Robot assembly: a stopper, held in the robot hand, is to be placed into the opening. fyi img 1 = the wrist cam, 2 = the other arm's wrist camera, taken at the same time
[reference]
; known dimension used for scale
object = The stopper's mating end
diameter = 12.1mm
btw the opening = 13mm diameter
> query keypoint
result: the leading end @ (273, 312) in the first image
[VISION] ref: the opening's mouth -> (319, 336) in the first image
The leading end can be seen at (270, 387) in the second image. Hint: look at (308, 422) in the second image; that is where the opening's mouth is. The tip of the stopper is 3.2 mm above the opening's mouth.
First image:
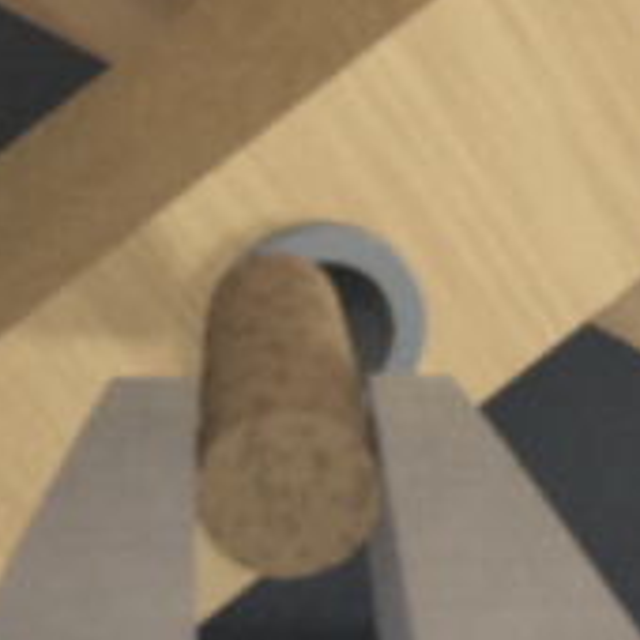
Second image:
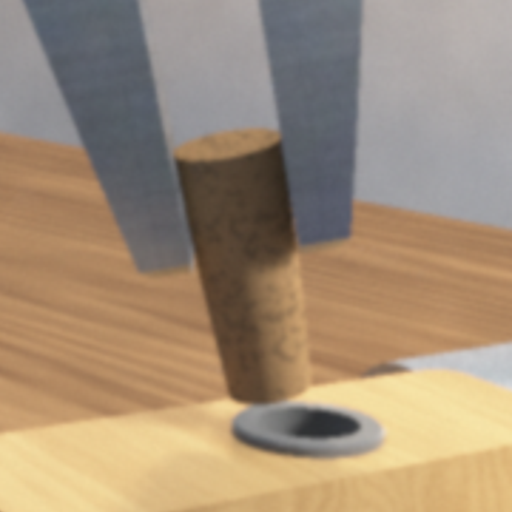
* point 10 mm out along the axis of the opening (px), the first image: (354, 374)
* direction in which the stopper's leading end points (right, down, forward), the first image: [-0.03, -0.41, 0.91]
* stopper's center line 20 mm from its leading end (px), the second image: (243, 234)
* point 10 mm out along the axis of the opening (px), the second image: (314, 343)
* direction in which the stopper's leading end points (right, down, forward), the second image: [0.16, 0.90, 0.41]
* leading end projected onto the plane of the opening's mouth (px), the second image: (268, 412)
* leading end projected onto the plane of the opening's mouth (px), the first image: (263, 300)
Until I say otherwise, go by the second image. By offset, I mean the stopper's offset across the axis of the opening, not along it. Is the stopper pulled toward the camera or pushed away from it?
pushed
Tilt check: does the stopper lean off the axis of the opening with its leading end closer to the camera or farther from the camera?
farther
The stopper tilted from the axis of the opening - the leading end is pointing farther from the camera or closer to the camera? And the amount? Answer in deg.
8° farther
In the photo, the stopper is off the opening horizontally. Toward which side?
The left side
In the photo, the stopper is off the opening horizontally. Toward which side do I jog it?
The right side
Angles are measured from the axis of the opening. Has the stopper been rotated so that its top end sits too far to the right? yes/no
no
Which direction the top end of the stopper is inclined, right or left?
It is inclined to the left.
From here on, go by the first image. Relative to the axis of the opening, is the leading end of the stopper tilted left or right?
right
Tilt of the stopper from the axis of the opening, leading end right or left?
right
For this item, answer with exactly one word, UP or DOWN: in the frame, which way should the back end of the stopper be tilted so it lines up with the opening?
UP
